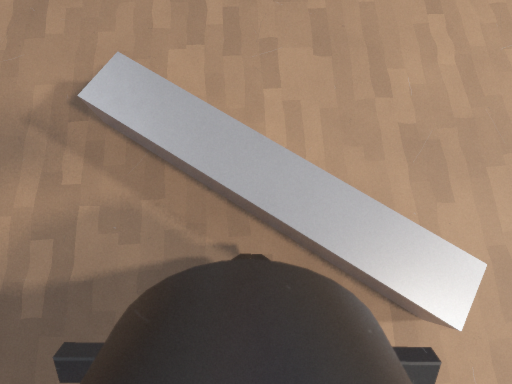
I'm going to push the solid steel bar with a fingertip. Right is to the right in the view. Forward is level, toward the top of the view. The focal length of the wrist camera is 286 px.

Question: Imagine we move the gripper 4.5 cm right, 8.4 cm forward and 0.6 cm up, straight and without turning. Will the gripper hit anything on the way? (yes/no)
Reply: yes
